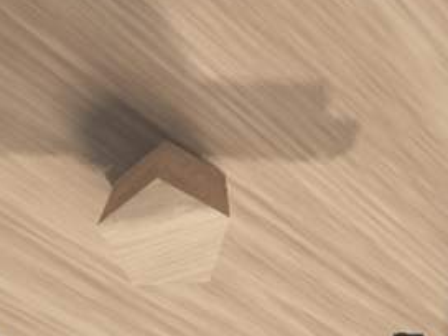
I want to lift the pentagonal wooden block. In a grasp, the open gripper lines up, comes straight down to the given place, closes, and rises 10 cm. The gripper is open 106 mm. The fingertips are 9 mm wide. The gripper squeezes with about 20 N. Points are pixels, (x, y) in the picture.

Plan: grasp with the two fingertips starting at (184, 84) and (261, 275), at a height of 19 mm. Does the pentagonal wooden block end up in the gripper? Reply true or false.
false
